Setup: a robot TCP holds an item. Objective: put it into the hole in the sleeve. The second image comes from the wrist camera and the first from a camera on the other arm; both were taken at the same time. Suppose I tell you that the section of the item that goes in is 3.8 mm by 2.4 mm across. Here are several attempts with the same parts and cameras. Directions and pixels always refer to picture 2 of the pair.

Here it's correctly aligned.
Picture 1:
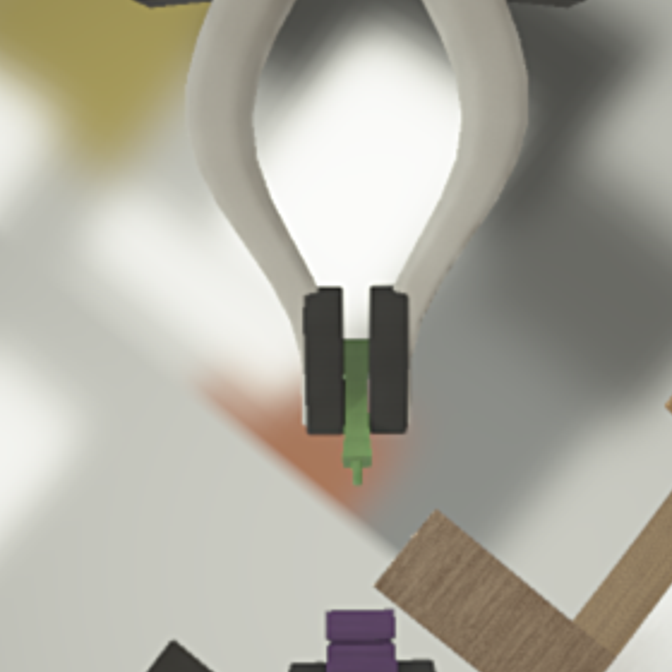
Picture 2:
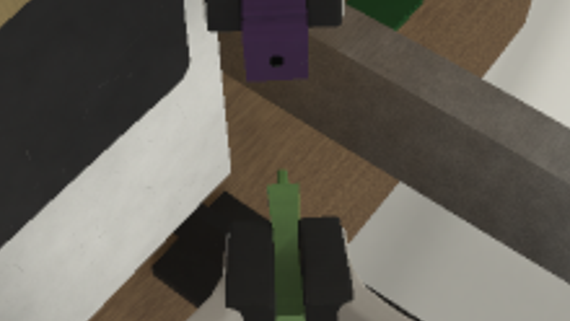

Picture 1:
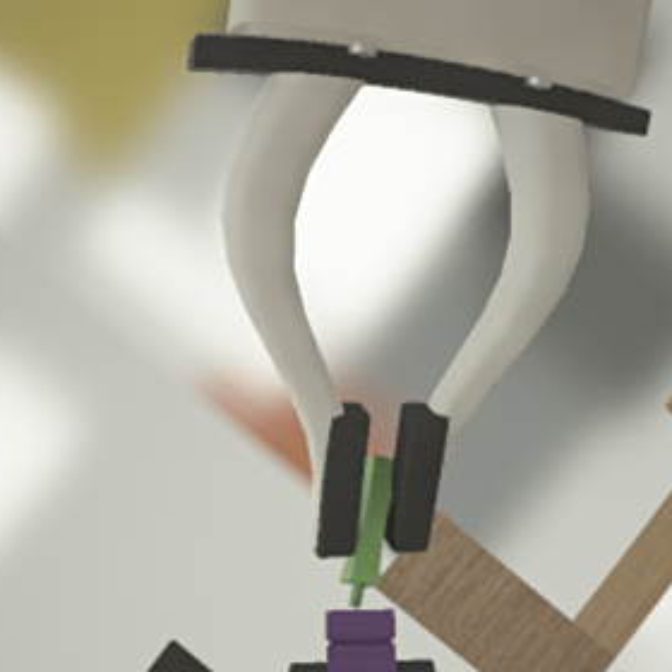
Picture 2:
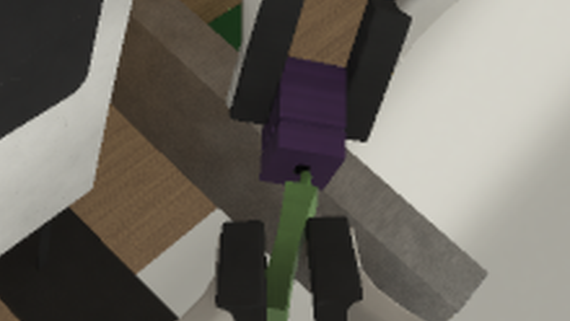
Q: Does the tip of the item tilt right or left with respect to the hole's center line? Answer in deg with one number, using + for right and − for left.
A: 11
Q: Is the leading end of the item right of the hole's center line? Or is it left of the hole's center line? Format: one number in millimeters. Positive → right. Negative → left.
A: 1.2
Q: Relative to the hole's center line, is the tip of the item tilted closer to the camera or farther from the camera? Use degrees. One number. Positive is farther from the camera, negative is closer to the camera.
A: 3
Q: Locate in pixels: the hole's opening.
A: [301, 169]

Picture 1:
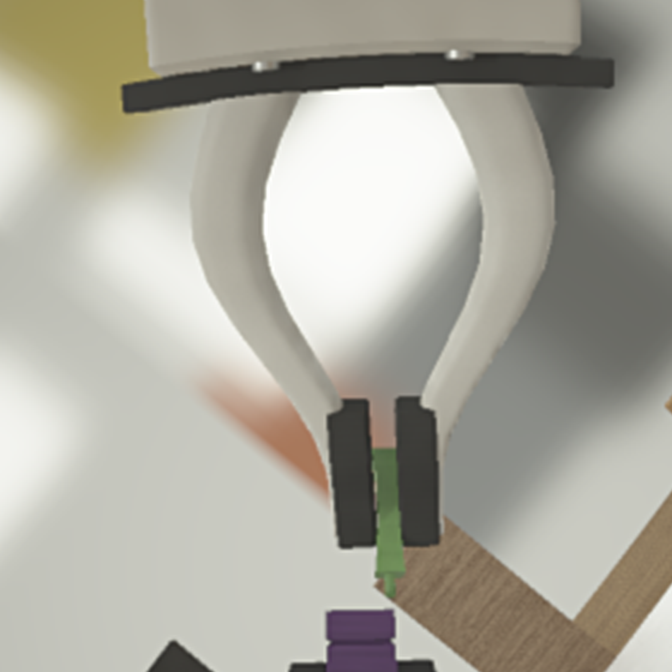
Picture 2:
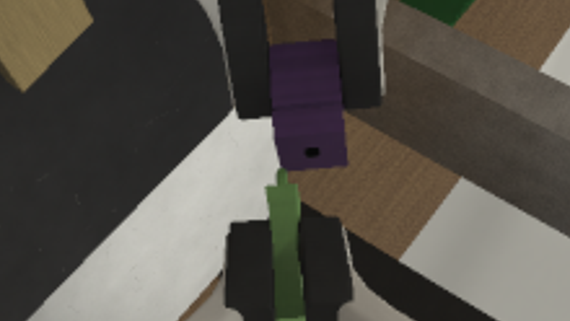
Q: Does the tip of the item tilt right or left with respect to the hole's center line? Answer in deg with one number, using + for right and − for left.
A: 0
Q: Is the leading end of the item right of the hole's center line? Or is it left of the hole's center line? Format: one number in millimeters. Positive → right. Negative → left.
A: -6.8
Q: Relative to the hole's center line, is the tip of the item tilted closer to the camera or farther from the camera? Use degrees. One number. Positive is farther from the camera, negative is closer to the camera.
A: -2
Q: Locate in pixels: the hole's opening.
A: [312, 152]

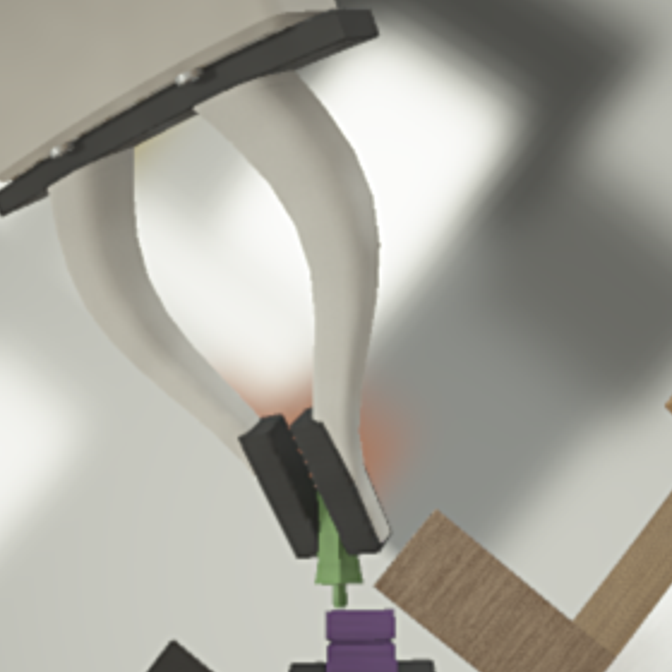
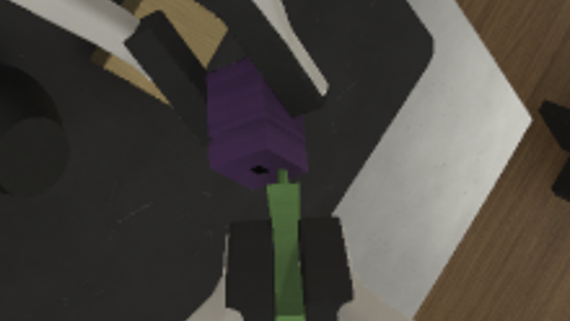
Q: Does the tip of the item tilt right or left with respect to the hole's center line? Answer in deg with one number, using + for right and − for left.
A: 1
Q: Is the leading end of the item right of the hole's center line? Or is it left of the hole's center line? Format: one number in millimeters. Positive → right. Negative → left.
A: 4.9
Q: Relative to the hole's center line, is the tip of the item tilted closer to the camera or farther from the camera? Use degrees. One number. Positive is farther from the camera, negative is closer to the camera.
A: 3
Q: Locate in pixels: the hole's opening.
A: [259, 170]

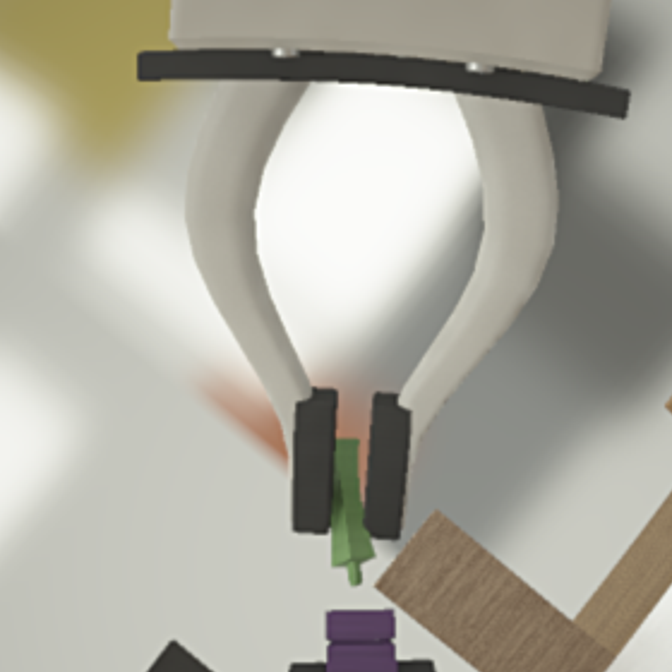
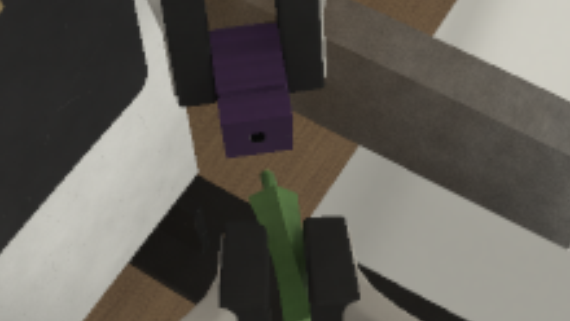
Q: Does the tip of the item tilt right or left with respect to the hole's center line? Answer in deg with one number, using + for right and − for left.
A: -7
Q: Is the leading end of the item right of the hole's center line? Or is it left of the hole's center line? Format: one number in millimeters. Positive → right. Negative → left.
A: 0.6
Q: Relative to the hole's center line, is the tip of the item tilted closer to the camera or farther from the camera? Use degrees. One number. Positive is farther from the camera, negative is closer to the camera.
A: -3
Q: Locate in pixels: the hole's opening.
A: [258, 137]
